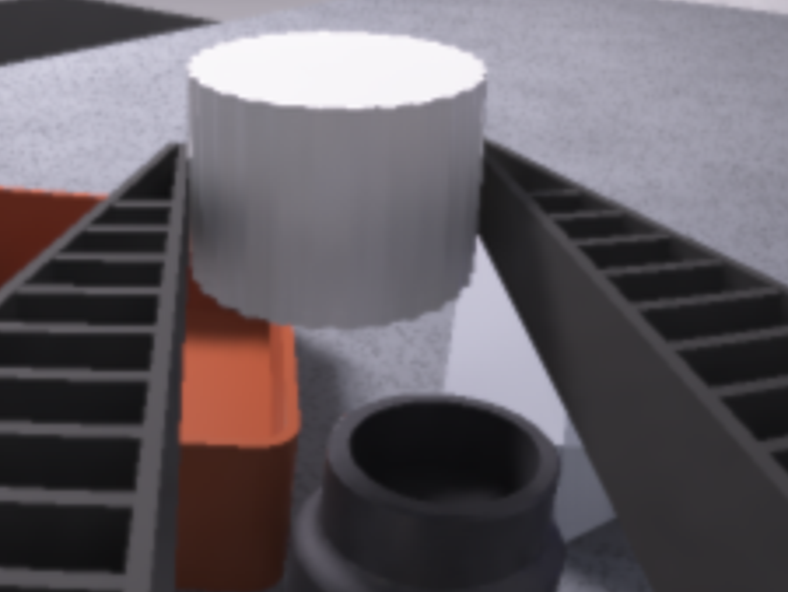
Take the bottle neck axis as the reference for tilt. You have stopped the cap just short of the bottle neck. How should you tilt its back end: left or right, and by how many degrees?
Right, 3°
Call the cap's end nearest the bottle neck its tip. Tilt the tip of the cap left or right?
Left
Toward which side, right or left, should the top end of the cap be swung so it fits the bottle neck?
right
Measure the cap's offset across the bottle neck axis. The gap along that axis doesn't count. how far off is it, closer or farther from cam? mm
farther, 2.0 mm
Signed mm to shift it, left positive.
-21.1 mm
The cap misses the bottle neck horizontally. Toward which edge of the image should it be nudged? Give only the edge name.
right
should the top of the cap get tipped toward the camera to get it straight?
no
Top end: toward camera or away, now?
toward
